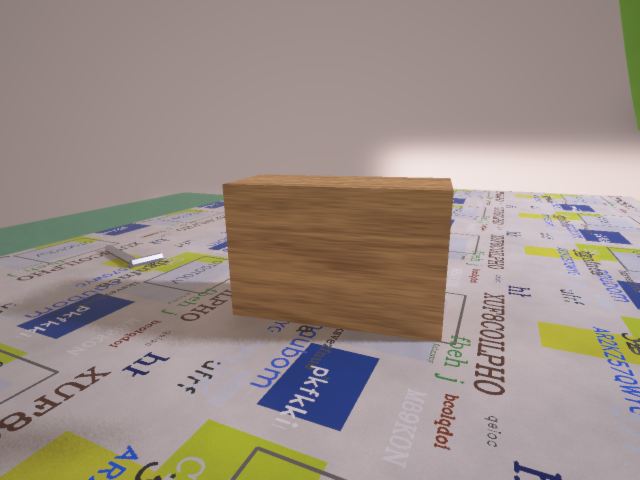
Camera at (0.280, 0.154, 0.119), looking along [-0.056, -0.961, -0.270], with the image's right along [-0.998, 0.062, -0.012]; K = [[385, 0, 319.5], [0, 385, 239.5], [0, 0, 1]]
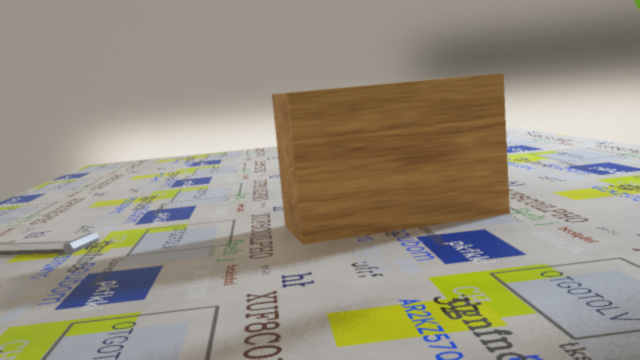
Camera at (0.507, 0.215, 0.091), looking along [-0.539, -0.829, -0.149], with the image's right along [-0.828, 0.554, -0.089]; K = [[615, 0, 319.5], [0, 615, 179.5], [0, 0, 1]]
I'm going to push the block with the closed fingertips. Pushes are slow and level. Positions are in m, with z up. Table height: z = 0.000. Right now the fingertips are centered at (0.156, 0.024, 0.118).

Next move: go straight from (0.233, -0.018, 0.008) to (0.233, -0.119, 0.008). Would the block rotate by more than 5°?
Yes.
